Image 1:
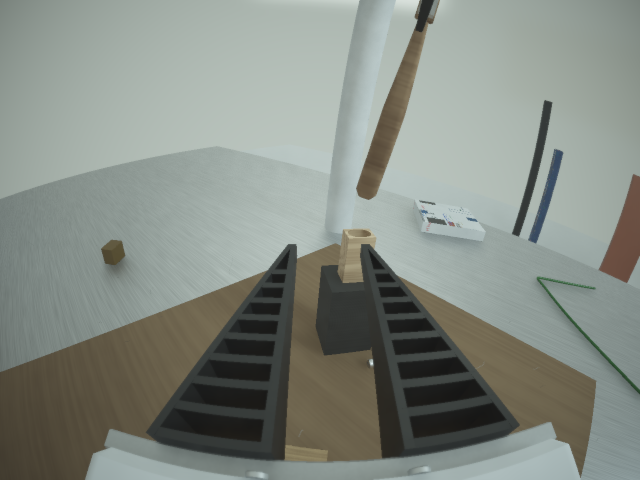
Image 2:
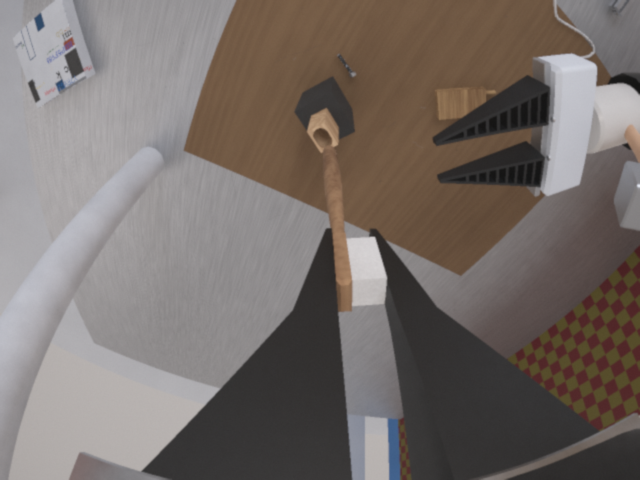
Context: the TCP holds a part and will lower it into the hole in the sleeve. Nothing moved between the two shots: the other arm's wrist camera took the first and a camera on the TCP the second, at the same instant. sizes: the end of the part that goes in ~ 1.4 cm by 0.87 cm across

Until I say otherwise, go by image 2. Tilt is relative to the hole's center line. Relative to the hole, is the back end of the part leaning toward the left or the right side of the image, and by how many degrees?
Toward the right side, 2 degrees
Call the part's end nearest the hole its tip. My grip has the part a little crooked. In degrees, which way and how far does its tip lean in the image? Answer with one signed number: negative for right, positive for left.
2°
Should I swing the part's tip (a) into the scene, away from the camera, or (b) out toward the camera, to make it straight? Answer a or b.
b
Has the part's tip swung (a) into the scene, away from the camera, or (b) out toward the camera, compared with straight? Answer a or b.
a
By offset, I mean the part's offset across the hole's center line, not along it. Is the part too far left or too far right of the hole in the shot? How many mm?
Right, 5.9 mm
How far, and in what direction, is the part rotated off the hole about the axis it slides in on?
27 degrees clockwise
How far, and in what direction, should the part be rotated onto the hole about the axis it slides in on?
27 degrees counterclockwise
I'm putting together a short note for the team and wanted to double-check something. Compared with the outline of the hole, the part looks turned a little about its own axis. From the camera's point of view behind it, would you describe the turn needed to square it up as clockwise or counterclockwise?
Counterclockwise
